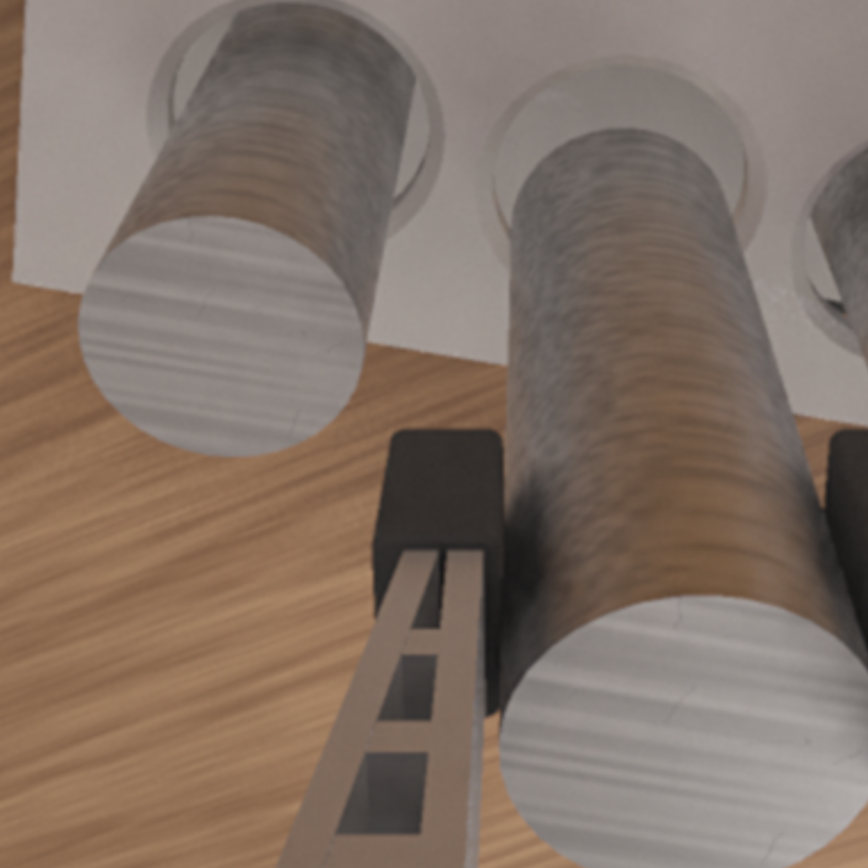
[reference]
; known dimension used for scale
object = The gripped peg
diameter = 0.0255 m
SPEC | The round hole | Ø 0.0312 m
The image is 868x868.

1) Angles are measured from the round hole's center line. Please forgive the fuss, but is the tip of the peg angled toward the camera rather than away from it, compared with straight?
No
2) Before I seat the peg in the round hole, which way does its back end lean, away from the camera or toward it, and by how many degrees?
Toward the camera, by 2 degrees.
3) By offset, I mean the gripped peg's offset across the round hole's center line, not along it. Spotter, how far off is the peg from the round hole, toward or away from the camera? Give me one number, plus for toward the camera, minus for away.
-1 mm
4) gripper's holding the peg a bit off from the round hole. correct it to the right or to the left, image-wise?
to the right
